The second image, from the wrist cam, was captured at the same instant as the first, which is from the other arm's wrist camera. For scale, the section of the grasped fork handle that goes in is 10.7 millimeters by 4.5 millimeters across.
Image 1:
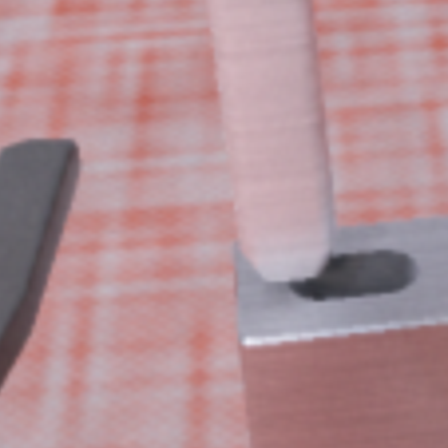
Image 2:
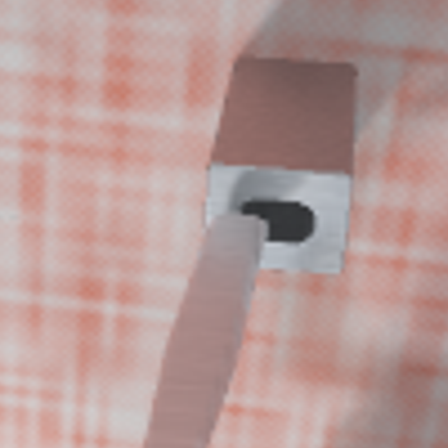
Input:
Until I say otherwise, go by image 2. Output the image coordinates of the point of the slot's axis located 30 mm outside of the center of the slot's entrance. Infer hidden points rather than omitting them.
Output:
(265, 299)

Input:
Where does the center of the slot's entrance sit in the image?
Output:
(276, 221)

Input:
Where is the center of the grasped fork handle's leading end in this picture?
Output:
(239, 220)

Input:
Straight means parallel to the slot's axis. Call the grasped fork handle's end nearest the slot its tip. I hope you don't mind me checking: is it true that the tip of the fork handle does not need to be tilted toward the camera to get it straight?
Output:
No

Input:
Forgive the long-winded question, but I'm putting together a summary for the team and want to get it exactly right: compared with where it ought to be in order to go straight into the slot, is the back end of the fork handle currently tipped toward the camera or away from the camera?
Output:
Toward

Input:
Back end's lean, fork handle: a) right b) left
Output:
b

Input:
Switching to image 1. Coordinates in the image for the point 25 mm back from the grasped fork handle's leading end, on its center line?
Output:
(267, 64)

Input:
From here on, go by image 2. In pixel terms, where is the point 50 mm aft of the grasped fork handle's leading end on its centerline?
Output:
(209, 327)

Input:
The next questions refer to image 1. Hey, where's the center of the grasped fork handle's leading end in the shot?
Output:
(293, 273)

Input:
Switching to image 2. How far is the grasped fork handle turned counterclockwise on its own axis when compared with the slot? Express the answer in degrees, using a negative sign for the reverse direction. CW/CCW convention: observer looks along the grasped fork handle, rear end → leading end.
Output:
0

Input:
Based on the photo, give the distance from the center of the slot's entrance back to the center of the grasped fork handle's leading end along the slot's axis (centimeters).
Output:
0.10 cm

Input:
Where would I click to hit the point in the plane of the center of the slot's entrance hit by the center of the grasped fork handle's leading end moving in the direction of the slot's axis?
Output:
(240, 218)

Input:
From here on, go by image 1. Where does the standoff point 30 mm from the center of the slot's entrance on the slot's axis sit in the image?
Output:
(333, 36)

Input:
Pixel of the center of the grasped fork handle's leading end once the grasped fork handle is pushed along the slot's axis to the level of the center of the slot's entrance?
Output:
(294, 281)

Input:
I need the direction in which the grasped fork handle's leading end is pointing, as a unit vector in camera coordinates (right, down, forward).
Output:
[0.05, 0.90, 0.43]

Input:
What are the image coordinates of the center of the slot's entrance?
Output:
(353, 274)
